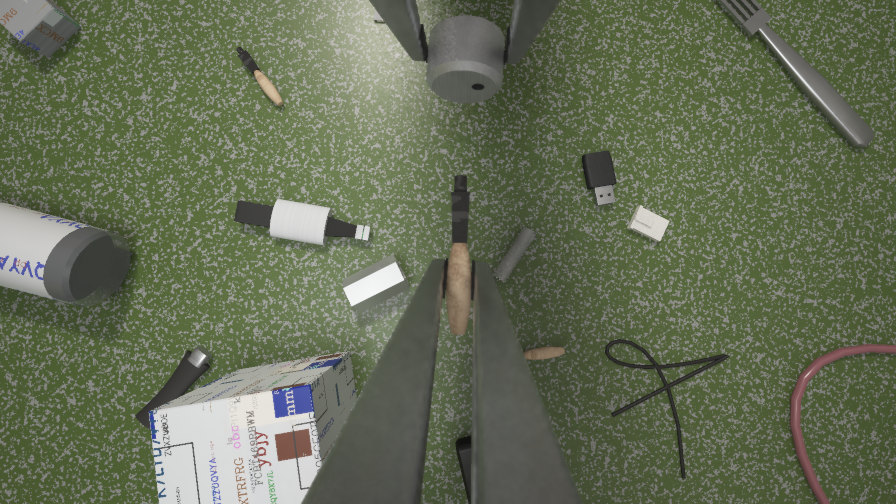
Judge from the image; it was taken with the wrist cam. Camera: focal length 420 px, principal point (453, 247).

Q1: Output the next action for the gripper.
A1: Swing the gripped part's tail end 2° left and 7° closer to the camera, pivoting on its leading end. Shift the gripped part 4 mm right and 4 mm farther from the camera. Then slide it straight in.

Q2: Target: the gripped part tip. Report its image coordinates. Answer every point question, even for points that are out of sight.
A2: (460, 176)

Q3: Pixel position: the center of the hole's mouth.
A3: (477, 86)

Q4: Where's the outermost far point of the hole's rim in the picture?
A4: (477, 90)

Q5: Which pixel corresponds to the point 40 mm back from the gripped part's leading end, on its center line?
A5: (458, 313)

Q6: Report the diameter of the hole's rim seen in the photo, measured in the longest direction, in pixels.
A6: 13 px

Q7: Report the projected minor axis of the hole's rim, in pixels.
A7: 7 px

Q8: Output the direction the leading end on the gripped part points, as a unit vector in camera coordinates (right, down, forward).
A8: [0.02, -1.00, 0.01]

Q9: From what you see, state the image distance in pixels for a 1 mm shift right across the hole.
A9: 3.2

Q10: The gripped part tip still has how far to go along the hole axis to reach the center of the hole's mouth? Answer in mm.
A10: 30 mm

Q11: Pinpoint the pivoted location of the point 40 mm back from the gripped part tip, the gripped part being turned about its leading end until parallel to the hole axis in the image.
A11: (453, 314)

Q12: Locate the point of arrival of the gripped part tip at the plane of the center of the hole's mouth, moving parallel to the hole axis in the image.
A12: (466, 80)
